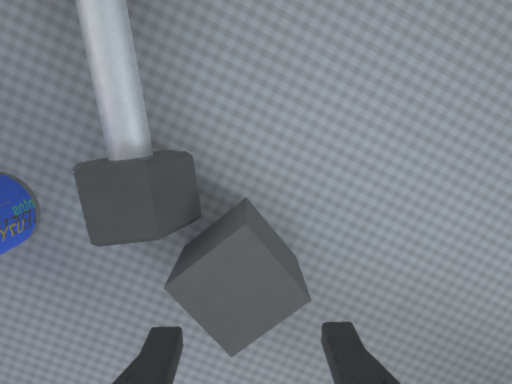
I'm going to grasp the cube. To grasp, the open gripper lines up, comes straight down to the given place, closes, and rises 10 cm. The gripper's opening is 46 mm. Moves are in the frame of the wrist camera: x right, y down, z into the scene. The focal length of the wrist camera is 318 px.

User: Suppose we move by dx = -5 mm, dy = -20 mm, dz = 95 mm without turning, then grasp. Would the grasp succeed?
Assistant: No

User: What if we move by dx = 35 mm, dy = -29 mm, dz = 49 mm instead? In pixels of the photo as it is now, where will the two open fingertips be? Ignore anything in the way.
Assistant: [277, 231] and [371, 229]

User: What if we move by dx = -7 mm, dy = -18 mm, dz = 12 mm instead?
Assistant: [172, 274] and [296, 271]
